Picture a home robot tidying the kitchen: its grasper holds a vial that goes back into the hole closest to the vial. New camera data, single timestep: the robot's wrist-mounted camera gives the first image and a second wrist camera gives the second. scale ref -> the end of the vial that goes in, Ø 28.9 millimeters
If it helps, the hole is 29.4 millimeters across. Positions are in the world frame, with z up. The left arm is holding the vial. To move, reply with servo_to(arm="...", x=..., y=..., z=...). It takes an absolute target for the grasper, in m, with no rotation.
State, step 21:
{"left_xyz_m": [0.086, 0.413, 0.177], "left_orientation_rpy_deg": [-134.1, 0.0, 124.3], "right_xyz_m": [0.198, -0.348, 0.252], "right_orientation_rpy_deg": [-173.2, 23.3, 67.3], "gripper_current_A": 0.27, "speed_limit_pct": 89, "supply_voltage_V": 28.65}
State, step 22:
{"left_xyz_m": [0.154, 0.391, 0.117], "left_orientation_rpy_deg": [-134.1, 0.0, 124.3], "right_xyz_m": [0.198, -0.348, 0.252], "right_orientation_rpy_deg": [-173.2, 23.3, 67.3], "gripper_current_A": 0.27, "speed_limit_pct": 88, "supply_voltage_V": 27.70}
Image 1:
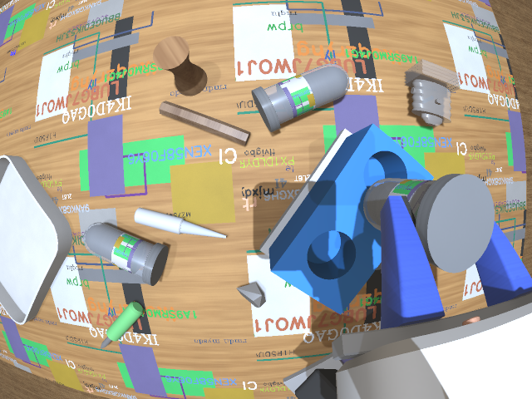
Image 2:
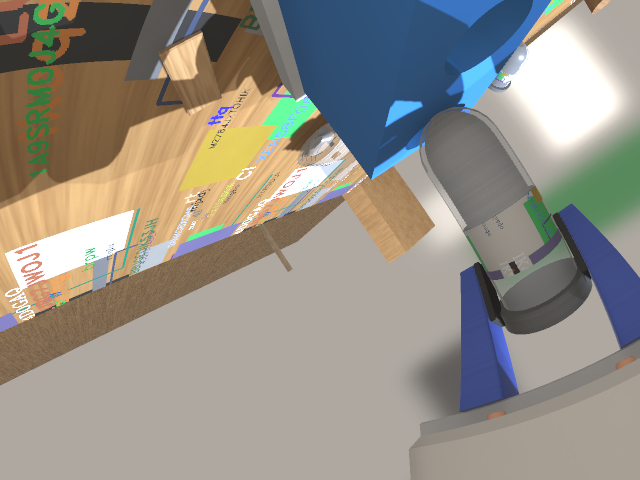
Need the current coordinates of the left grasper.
[0.154, 0.391, 0.117]

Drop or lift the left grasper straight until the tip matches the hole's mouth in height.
servo_to(arm="left", x=0.154, y=0.391, z=0.117)

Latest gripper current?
0.27 A
